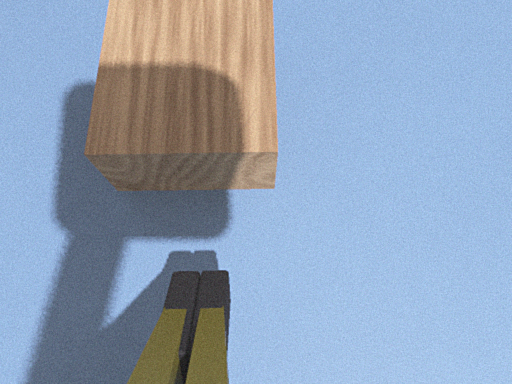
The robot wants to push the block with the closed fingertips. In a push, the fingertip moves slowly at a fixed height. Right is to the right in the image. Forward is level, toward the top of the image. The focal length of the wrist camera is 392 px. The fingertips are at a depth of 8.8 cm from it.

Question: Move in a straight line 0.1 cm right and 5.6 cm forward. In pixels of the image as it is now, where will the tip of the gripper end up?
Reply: (217, 80)

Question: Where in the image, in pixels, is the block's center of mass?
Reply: (193, 96)

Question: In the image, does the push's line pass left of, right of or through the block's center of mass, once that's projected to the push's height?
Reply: Right of it

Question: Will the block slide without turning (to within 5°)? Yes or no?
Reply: No

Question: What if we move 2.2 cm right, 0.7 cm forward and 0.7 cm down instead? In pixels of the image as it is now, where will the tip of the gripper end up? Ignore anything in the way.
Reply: (296, 260)

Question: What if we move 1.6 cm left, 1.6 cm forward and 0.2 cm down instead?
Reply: (142, 220)

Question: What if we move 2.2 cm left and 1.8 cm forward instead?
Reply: (117, 209)
